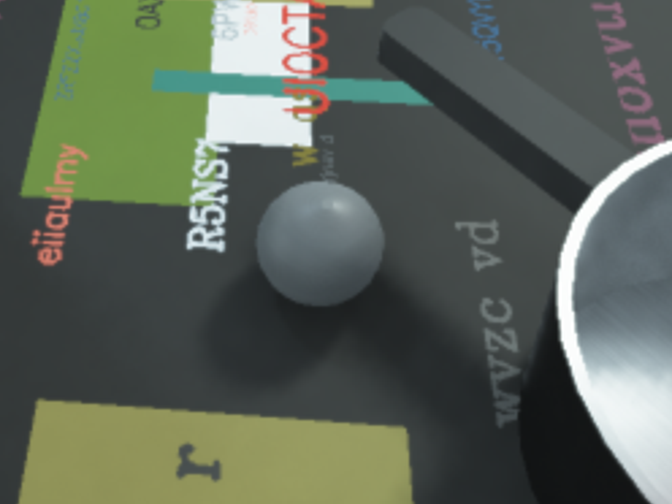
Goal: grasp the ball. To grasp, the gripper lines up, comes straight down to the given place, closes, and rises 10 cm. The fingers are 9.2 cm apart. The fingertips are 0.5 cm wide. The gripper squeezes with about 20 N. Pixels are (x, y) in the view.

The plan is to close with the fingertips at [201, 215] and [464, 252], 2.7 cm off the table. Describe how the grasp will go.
It's held firmly, and lifts cleanly.
